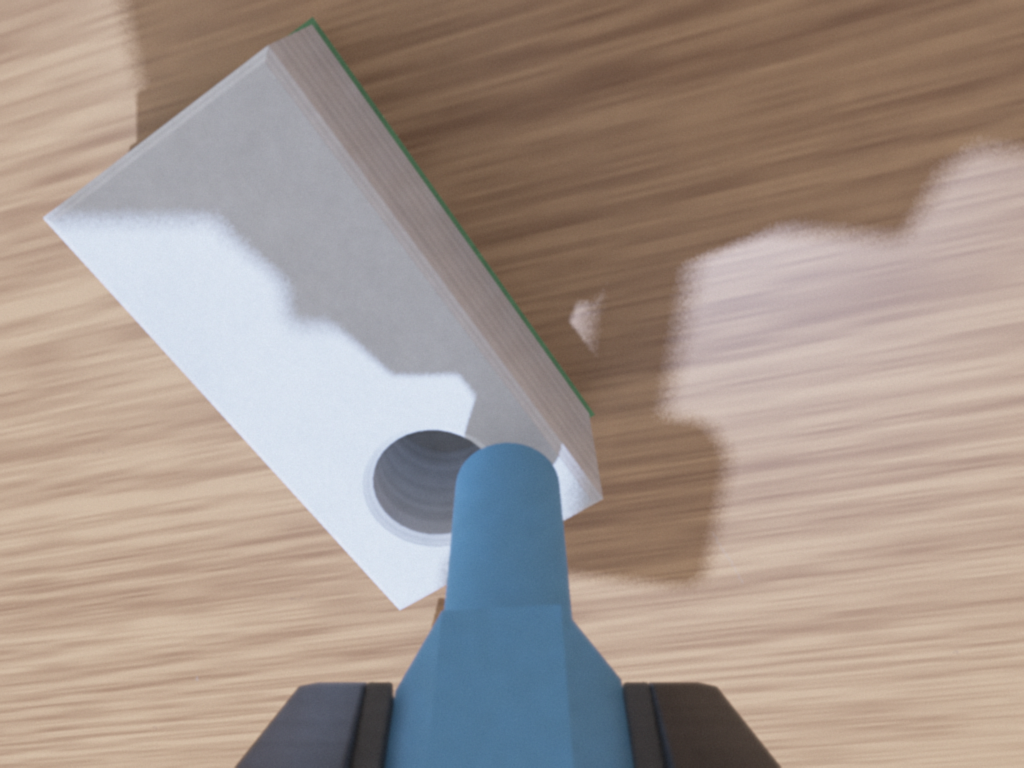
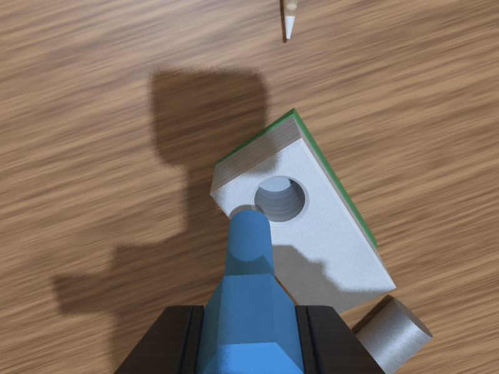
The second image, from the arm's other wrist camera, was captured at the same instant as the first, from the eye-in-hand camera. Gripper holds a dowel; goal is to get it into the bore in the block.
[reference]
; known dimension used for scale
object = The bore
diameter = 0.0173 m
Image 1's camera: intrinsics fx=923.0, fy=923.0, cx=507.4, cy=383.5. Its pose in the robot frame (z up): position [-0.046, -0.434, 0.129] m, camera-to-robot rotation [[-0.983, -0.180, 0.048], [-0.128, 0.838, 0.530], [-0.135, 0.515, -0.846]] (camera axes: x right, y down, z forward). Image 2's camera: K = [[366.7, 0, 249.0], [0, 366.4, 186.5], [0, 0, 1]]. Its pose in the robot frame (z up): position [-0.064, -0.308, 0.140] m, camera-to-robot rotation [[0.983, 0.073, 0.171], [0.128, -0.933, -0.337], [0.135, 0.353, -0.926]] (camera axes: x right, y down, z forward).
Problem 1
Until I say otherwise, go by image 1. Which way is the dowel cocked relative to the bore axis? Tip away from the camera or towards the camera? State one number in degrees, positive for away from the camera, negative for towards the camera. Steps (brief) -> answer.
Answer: Tip at (507, 483)
30 mm back along its center line: (507, 643)
If it were straight, that would be at (507, 643)
The difference has a component of 0.0 px towards the camera
At about 7.75 px/mm, that's 0.0 / 7.75 = 0.0 mm
Its tail end leans asin(0.0 / 30) = 0° that way
Final answer: 0
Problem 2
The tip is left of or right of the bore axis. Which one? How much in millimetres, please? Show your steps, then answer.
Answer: Tip at (507, 483), bore at (433, 488)
Gap along the axis ≈ 6.7 mm
Pushed straight in, it lands at (507, 456)
Its miss has a component of 71.6 px right
Scale that way ≈ 7.31 px/mm
Offset = 71.6 / 7.31 = 9.8 mm
Final answer: 9.8 mm right
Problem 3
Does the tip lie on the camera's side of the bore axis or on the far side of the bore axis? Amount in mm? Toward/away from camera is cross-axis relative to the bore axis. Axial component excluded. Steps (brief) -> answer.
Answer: Image 1: tip at (507, 483), bore at (433, 488)
Image 2: tip at (249, 225), bore at (279, 202)
Let g be the gap along the axis, d the offset away from image 1's camera, and s the offset to the right in image 1
s ≈ 9.8 mm
In image 1 it looks -1.8 mm out along the axis: 0.54 g + 0.84 d - 0.06 s = -1.8
In image 2 it looks 6.0 mm out along the axis: 0.48 g - 0.85 d - 0.22 s = 6.0
Solving: g = 6.8 mm, d = -5.8 mm
Final answer: 5.8 mm to the camera's side
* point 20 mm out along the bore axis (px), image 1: (421, 579)
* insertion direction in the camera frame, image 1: [0.00, -0.44, 0.90]
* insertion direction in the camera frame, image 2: [0.00, -0.44, 0.90]
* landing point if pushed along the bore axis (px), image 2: (249, 215)
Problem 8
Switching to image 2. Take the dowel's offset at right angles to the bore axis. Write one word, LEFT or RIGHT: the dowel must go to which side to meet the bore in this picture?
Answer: RIGHT
